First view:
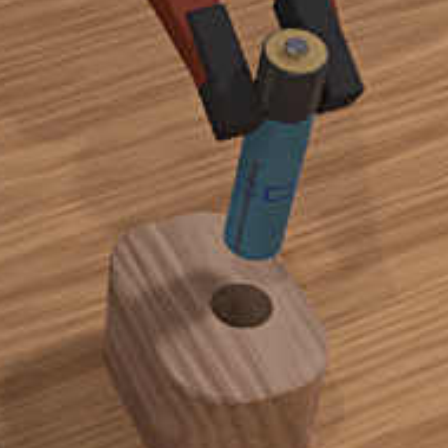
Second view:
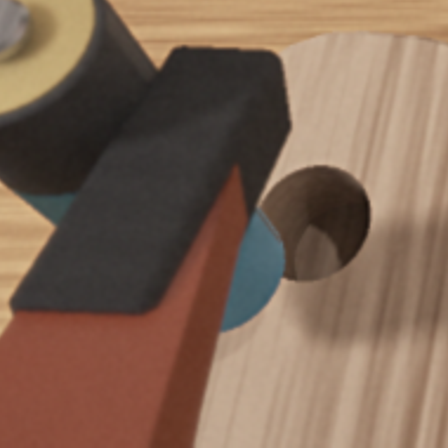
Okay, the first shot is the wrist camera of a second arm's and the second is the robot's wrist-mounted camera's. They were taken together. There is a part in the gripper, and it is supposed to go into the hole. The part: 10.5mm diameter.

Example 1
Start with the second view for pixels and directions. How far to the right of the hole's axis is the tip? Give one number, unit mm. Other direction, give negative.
-5
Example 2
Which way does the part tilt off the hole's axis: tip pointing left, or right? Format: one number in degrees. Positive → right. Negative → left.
-1
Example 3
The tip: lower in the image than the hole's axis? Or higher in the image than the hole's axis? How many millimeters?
lower, 6 mm
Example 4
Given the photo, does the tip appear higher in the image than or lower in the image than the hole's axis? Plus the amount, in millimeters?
lower, 6 mm
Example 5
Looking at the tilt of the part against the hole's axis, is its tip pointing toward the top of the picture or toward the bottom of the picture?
down
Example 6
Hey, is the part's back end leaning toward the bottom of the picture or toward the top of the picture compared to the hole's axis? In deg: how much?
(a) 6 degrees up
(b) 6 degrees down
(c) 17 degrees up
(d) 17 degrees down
a
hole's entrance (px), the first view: (241, 305)
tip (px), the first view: (252, 239)
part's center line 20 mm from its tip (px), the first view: (271, 159)
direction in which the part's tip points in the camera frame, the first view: [-0.05, 0.61, 0.79]
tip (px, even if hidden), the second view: (222, 272)
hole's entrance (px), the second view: (312, 222)
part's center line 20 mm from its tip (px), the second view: (146, 190)
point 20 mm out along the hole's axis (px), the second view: (254, 165)
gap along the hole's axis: 9 mm
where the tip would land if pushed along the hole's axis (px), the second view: (251, 289)
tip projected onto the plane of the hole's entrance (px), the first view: (247, 274)
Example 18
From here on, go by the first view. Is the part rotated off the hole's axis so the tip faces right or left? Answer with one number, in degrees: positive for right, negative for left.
-3
